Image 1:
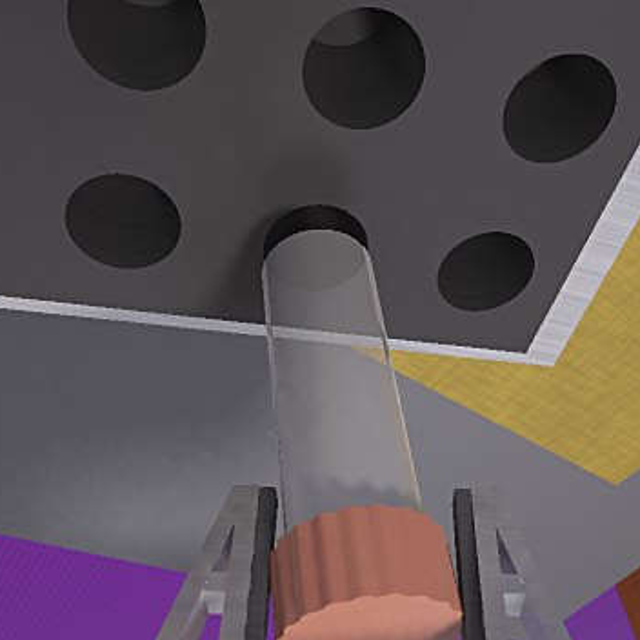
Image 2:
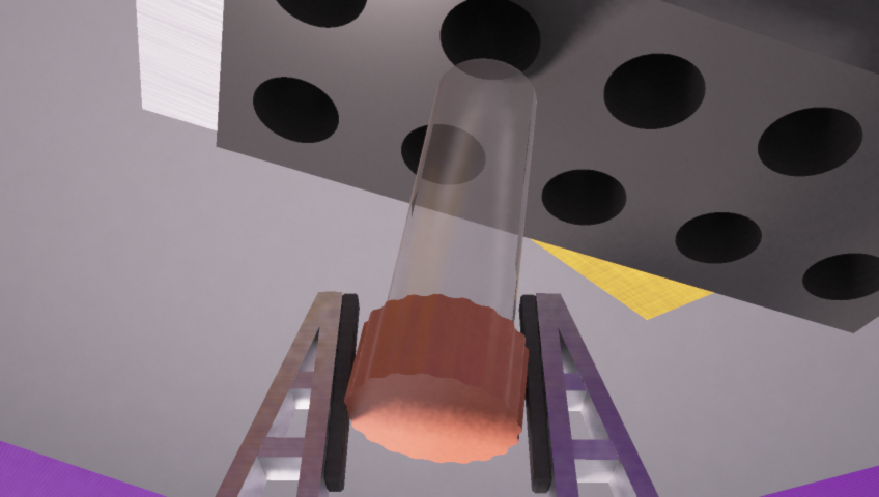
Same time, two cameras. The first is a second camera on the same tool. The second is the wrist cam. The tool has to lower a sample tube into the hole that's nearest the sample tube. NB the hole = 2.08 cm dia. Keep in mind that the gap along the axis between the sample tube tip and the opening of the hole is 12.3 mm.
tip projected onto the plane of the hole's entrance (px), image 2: [493, 58]
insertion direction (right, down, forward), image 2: [0.15, -0.78, 0.60]
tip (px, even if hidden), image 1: [317, 270]
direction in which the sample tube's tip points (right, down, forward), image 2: [0.14, -0.75, 0.64]
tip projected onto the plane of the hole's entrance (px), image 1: [310, 230]
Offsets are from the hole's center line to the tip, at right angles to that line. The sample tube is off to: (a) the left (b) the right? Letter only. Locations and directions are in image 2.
b
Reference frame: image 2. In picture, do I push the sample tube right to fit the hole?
No
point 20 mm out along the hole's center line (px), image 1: [327, 317]
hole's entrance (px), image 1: [316, 250]
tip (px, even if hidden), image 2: [486, 97]
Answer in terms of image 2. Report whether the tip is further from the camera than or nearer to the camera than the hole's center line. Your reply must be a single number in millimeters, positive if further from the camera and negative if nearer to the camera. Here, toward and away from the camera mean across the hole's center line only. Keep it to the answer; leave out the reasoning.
4.6
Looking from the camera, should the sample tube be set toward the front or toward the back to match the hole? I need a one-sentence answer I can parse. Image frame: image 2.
It should be set toward the front.
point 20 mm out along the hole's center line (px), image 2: [478, 105]
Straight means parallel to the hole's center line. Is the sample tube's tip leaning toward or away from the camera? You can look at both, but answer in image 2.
It's leaning away from the camera.
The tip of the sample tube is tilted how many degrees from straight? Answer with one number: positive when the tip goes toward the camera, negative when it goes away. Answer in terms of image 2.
-3°
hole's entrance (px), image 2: [490, 40]
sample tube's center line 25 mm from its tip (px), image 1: [331, 371]
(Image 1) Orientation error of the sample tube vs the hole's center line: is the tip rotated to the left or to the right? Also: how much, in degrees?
1 degree right
